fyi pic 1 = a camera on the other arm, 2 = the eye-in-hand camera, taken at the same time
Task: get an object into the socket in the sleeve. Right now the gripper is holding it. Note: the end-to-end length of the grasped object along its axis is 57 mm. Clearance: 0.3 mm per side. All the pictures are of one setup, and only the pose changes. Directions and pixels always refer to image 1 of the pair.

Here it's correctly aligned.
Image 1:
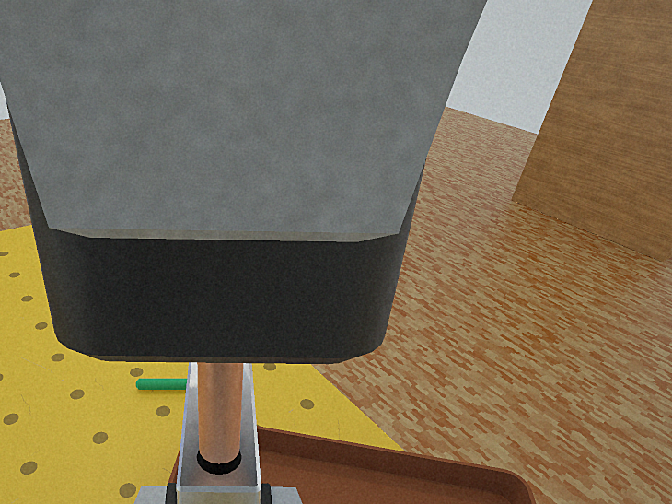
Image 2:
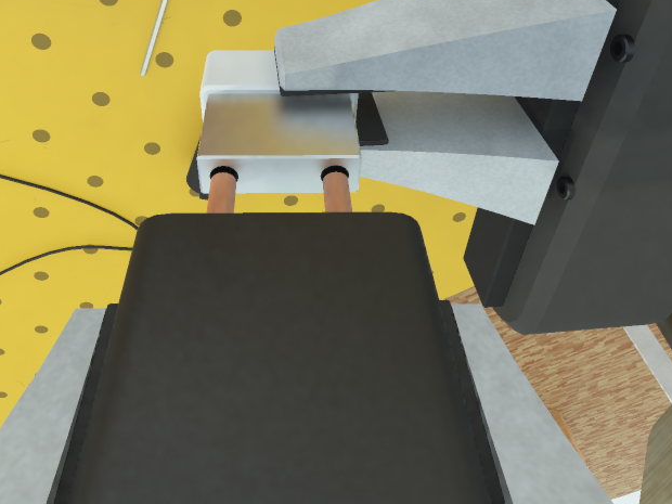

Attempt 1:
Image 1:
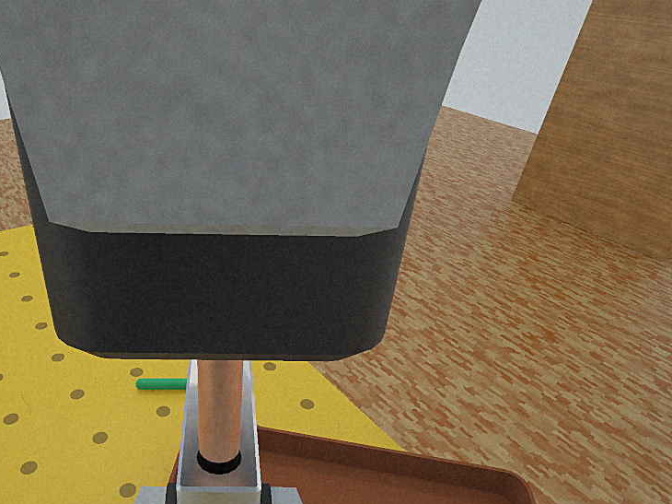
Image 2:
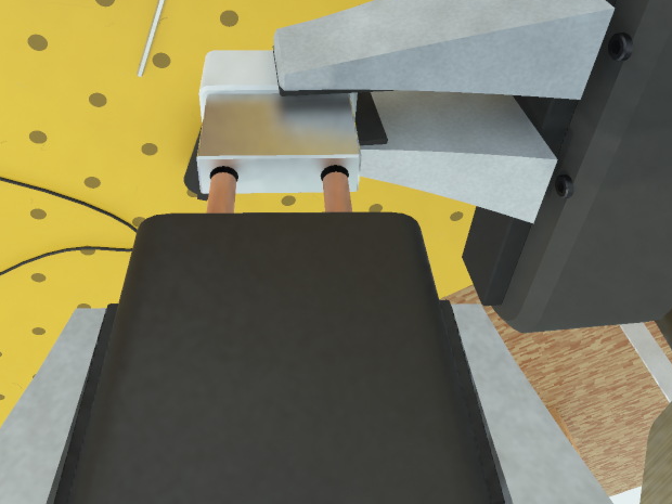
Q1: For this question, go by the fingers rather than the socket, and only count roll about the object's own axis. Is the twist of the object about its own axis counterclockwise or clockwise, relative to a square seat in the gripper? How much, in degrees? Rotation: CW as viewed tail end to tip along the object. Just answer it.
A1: 0°
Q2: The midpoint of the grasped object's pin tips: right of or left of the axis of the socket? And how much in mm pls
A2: 0.0 mm
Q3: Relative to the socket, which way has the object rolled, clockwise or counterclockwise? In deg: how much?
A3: 0°
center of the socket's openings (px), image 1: x=219, y=399
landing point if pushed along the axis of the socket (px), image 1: x=219, y=399

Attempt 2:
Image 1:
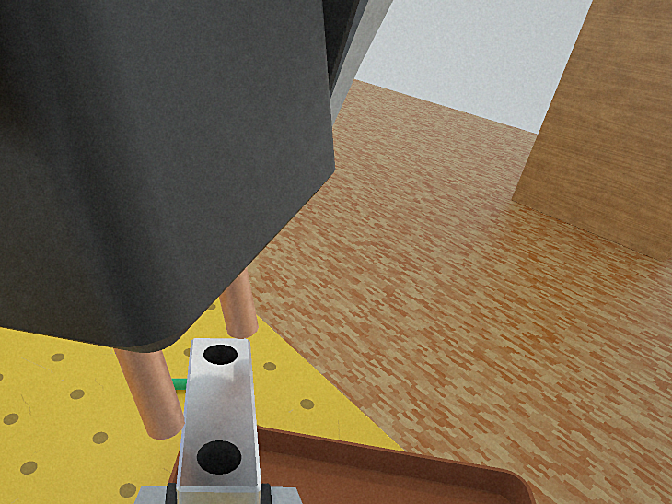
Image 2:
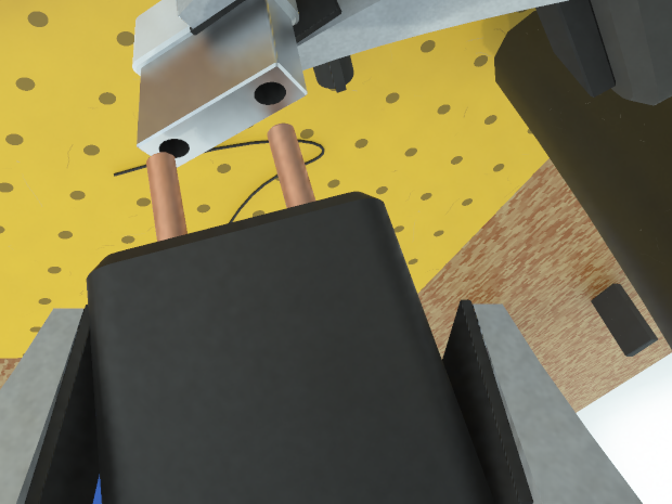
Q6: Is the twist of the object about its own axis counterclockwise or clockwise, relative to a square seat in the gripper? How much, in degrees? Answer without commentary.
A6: counterclockwise, 3°
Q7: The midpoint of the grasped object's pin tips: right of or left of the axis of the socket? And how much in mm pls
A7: left, 1.3 mm
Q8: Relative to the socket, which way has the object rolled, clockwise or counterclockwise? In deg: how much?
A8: clockwise, 29°
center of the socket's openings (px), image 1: x=219, y=399
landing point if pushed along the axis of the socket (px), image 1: x=209, y=392
